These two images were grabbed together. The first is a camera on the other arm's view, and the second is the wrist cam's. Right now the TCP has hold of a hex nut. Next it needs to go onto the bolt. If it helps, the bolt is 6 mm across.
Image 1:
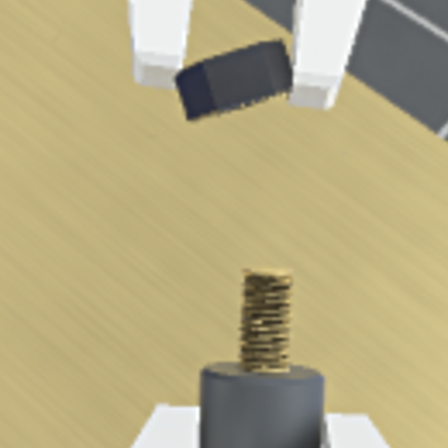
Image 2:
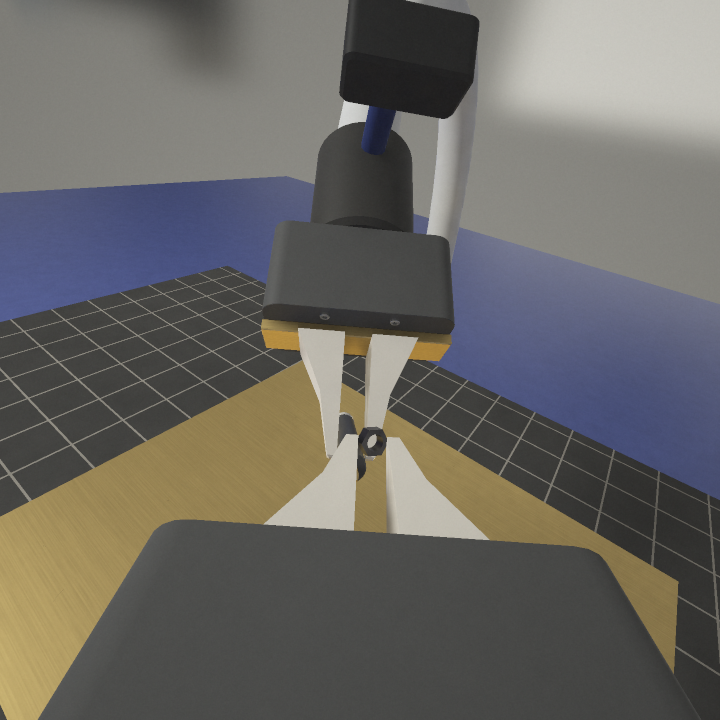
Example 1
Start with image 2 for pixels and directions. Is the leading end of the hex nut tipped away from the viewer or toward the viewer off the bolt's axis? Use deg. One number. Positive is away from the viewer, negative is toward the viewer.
-6
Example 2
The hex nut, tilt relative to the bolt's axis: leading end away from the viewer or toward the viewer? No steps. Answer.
toward
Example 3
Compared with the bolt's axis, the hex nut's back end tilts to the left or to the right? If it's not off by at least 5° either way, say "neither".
right
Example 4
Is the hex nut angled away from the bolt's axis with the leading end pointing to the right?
no
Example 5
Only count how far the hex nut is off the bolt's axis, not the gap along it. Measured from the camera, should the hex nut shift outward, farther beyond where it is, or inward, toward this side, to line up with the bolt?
Outward
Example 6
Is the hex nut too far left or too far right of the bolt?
right
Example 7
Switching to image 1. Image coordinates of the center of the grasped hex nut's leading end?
(243, 106)
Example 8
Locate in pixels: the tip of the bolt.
(268, 269)
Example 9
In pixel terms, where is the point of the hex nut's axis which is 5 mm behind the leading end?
(228, 56)
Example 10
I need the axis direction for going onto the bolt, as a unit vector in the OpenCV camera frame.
[-0.05, 1.00, 0.00]
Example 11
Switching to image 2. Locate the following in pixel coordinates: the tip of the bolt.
(352, 476)
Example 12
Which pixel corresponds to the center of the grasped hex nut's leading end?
(369, 439)
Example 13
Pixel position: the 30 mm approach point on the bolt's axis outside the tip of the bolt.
(356, 505)
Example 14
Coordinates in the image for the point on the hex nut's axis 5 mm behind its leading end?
(375, 442)
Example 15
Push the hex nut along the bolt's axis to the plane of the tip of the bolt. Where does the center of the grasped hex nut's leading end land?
(365, 429)
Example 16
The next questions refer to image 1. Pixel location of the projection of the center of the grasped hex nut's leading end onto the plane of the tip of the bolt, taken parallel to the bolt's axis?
(234, 282)
